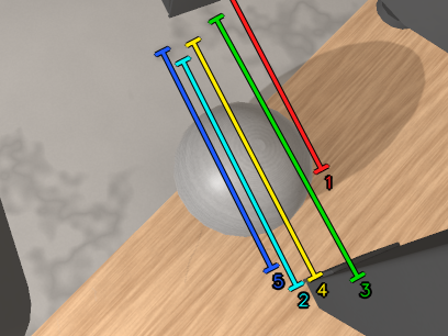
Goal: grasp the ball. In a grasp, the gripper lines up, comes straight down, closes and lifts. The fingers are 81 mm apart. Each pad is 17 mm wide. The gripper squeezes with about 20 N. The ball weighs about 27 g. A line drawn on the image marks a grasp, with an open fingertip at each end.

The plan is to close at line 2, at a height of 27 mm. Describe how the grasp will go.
It's held firmly, and lifts cleanly.
